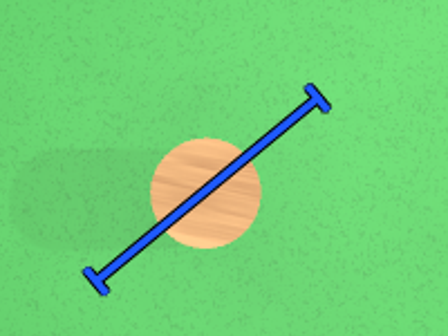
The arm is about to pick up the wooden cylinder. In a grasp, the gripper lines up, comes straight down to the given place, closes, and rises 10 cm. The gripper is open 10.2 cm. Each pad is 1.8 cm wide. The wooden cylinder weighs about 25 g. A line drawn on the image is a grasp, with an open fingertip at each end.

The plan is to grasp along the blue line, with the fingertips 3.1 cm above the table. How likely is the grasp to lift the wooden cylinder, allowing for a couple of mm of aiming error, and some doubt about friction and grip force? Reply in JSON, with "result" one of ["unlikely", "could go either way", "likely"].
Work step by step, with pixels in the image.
Open fingertips: (96, 281) and (317, 98)
Way in: clear.
The fingers overlap it by 0.4 cm from their tips.
Width at the pads: 3.8 cm
Once gripped, the pads press on it head-on.
Weight: about 25 g
Center of mass: (208, 195), 0.1 cm horizontally from the middle of where it's gripped
The pads can hold that.
Answer: {"result": "likely"}
